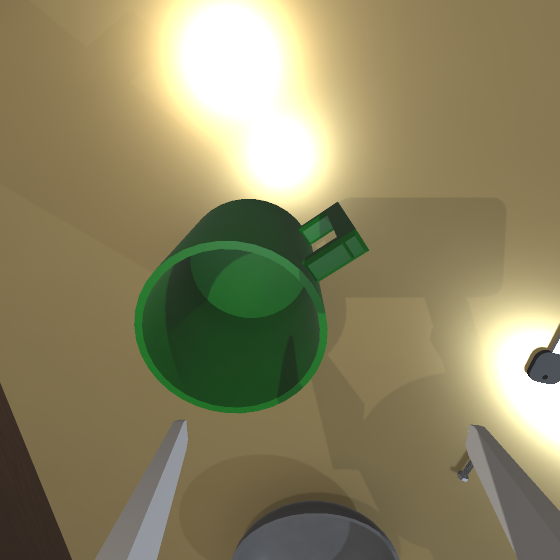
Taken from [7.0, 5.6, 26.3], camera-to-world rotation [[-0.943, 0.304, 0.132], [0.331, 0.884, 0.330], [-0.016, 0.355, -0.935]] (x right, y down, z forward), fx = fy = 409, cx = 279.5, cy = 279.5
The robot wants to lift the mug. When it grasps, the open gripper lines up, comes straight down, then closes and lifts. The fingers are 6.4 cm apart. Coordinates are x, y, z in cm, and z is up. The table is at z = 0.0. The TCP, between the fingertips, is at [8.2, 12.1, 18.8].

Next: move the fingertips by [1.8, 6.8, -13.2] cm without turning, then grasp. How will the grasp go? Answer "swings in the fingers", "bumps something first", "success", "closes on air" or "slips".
bumps something first

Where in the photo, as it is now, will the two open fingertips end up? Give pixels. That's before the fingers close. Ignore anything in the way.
[256, 370] and [364, 371]

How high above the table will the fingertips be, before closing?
5.6 cm

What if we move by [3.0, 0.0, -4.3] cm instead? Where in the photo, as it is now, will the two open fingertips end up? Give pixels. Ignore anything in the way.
[135, 363] and [325, 366]

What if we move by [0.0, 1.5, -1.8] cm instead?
[222, 425] and [450, 429]

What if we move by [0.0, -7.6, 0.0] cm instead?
[2, 83] and [385, 86]
